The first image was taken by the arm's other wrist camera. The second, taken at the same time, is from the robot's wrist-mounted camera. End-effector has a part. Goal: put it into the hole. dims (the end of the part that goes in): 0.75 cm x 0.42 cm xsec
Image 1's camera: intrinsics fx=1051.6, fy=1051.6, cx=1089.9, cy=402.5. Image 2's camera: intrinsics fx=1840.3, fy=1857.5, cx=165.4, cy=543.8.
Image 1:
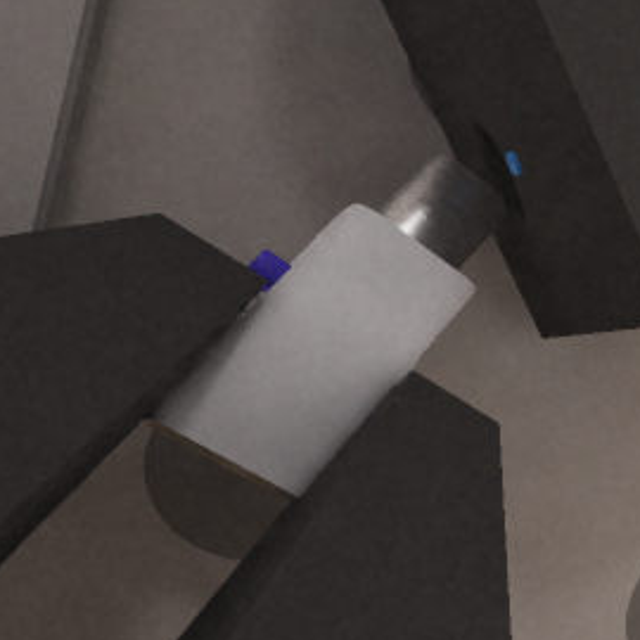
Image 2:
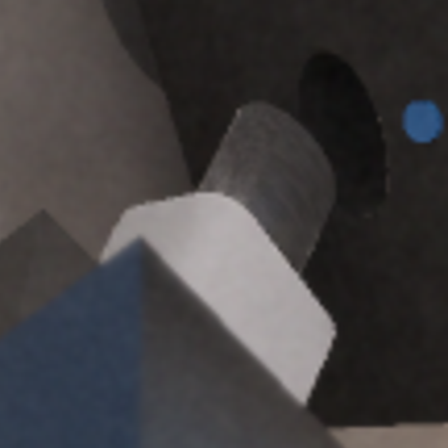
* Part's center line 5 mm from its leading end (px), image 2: (253, 226)

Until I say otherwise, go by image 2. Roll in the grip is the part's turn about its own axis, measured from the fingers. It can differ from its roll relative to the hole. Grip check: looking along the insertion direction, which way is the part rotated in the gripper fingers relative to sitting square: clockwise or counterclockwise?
Clockwise

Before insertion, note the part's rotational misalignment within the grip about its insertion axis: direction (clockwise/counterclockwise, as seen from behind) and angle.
Clockwise, 6°
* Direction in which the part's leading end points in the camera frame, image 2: [0.38, -0.81, 0.45]

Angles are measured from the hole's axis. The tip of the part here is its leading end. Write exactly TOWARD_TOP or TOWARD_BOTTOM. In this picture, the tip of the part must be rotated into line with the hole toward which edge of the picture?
TOWARD_BOTTOM

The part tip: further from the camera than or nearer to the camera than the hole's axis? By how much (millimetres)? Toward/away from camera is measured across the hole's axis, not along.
2 mm further

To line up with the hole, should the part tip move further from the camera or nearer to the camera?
Nearer
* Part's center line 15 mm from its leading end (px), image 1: (356, 311)
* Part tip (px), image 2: (288, 153)
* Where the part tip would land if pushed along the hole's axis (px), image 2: (312, 143)
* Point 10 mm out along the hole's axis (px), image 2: (204, 197)
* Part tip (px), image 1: (472, 181)
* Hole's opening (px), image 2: (337, 138)
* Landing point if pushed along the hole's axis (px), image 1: (494, 175)
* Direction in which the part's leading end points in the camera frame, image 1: [0.38, -0.81, 0.45]
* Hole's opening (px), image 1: (499, 173)
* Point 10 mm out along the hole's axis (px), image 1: (376, 206)
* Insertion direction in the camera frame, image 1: [0.69, -0.41, 0.60]
